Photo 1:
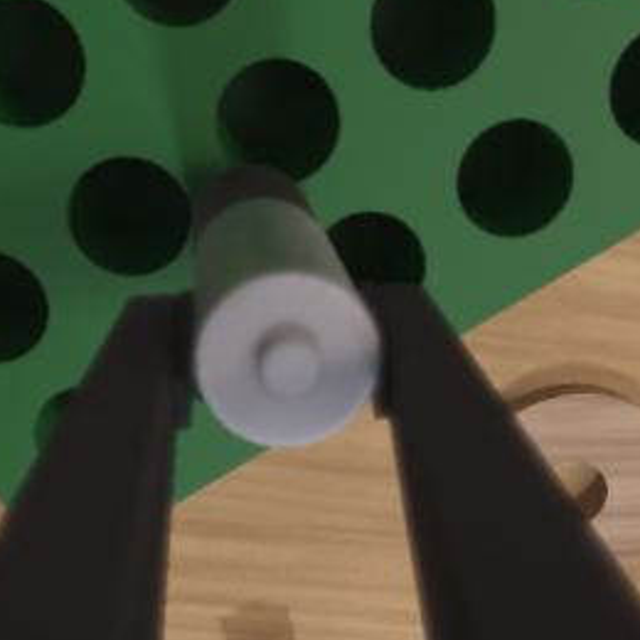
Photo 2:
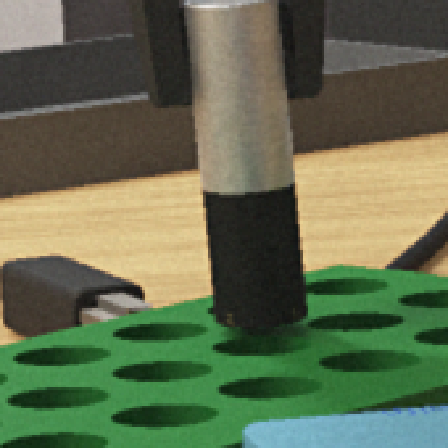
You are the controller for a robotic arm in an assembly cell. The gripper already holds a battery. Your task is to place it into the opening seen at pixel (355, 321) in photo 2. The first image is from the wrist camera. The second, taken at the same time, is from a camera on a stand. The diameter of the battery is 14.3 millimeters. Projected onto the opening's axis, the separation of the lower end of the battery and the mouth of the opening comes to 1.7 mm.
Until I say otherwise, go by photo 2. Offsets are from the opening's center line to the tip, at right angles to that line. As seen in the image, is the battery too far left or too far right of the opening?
Too far left
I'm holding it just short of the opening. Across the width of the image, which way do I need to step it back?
To the right.
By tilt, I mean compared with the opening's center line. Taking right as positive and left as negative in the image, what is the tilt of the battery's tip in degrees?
2°
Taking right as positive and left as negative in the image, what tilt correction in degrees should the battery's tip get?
-2°
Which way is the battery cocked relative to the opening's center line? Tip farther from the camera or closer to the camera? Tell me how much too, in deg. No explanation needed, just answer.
2° farther
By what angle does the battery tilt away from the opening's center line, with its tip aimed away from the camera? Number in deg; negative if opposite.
2
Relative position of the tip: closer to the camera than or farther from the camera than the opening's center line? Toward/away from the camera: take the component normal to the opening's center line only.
Closer
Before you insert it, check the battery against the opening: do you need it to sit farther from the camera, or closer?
Farther
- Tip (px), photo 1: (251, 223)
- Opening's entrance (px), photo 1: (129, 217)
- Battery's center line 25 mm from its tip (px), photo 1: (266, 278)
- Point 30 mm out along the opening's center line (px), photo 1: (102, 295)
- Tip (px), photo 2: (261, 319)
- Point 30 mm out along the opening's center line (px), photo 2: (342, 128)
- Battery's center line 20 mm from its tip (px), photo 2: (249, 191)
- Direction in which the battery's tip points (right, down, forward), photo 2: [0.11, 0.99, 0.08]
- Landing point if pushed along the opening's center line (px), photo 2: (262, 330)
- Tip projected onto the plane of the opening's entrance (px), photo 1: (251, 219)
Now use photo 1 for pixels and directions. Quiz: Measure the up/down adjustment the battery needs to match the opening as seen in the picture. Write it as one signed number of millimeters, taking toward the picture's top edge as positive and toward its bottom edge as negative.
+0.6 mm
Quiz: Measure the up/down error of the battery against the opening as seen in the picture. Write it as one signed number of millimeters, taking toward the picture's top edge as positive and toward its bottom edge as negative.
-0.6 mm
